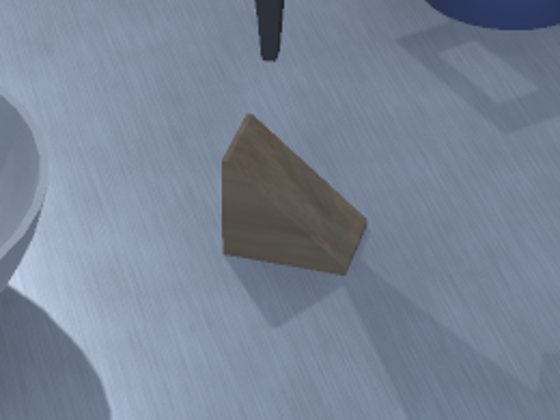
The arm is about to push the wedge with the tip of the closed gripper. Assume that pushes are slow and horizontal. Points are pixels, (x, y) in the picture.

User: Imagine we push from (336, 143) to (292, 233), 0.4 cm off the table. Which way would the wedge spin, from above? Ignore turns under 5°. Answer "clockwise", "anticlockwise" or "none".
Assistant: clockwise

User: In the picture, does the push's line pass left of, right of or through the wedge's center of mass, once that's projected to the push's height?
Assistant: Right of it

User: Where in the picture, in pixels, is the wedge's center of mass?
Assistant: (278, 205)
